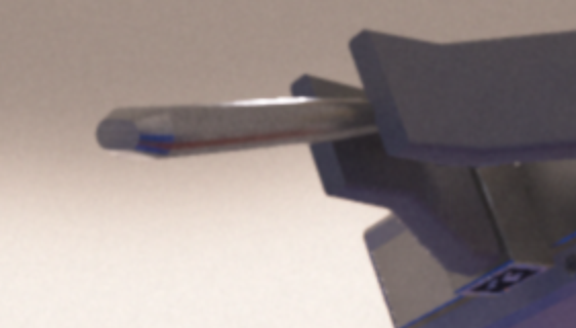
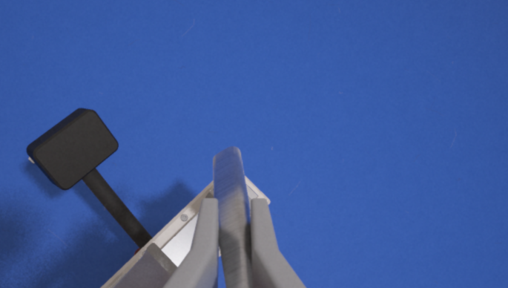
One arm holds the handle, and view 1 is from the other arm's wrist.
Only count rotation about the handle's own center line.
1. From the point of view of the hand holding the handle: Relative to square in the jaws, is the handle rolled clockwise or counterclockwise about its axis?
Counterclockwise
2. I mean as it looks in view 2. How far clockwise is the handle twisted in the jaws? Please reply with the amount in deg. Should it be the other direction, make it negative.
-31
